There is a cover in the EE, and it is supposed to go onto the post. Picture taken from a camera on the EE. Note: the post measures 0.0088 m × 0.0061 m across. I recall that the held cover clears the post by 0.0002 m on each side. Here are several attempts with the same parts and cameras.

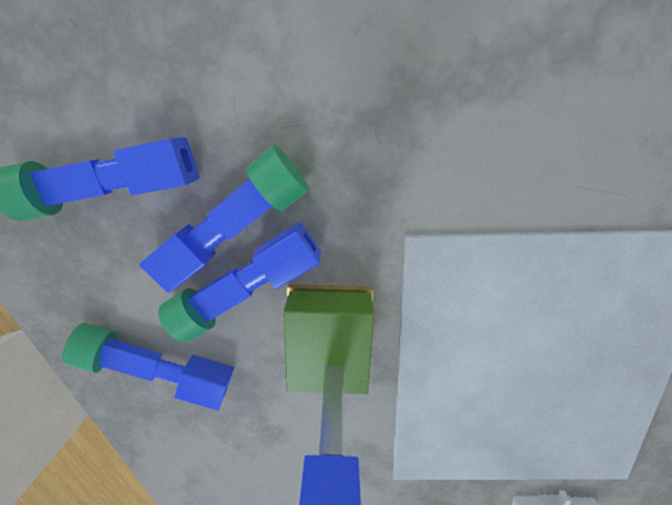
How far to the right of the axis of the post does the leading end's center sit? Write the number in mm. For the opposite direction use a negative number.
0.0

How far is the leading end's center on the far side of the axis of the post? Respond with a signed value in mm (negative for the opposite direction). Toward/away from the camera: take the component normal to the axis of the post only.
0.0
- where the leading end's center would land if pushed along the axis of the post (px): (331, 460)

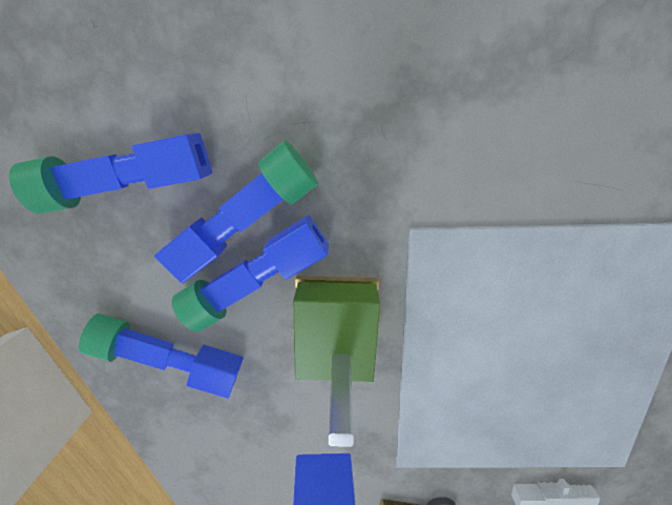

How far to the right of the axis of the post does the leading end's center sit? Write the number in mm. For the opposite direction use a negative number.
-5.8

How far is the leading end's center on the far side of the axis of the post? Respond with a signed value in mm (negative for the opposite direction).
-0.1
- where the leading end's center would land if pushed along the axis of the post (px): (324, 439)

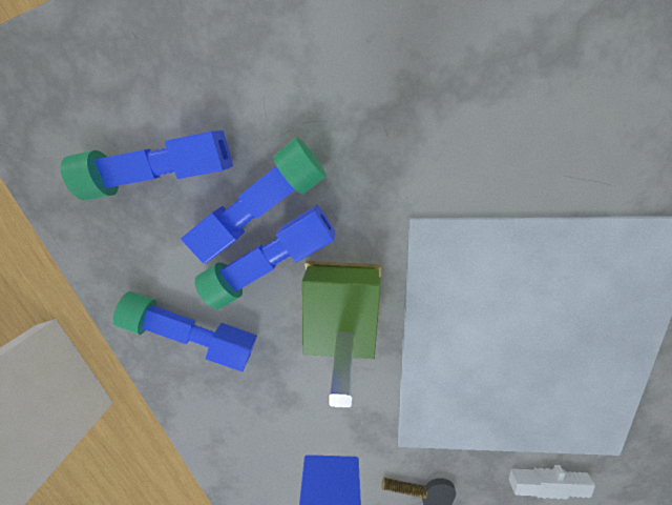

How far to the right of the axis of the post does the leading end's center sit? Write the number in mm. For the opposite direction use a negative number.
-1.4

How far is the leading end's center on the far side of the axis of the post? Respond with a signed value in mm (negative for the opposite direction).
2.3
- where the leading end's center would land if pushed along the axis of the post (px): (336, 404)

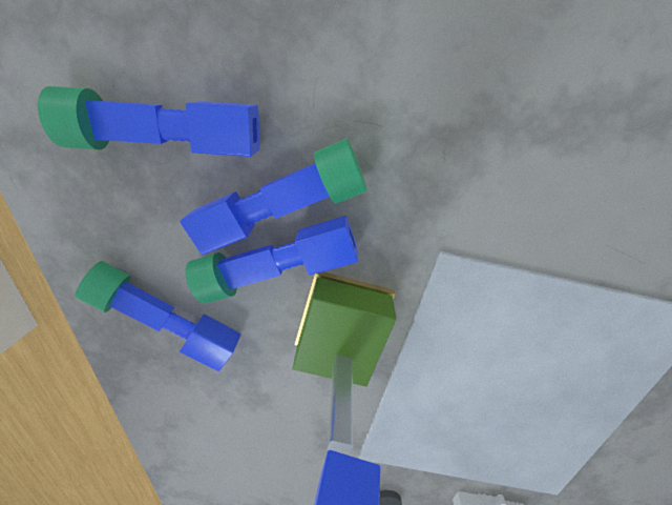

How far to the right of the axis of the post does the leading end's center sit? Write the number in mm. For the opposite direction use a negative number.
3.6

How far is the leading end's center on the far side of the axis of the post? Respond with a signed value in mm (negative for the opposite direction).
-6.5
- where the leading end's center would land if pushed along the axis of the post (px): (349, 436)

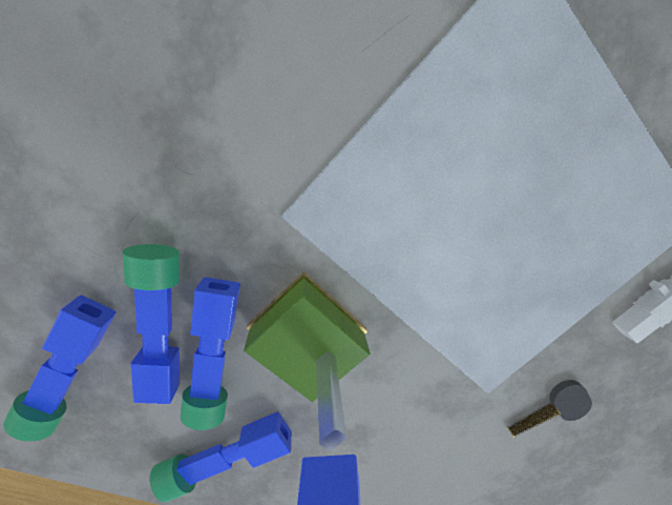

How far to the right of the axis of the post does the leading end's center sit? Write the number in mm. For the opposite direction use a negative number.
-1.3

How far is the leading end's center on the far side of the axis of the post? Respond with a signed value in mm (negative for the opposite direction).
4.0
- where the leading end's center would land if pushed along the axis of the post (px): (329, 449)

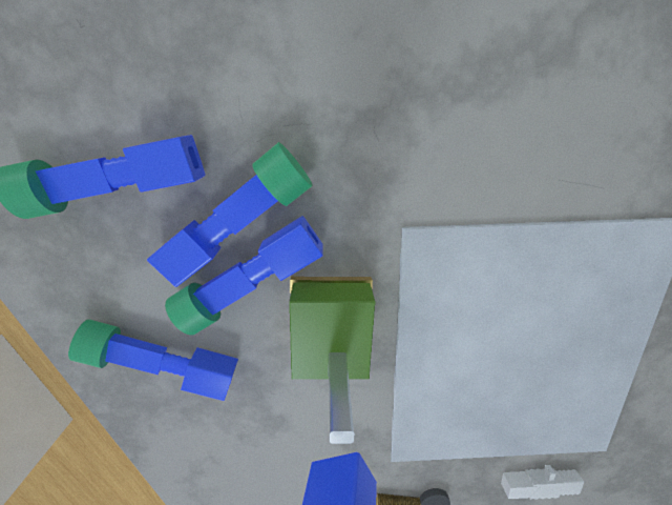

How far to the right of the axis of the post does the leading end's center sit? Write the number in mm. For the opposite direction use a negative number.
0.0

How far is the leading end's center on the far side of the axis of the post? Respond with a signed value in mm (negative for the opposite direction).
0.0
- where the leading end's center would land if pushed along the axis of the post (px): (341, 437)
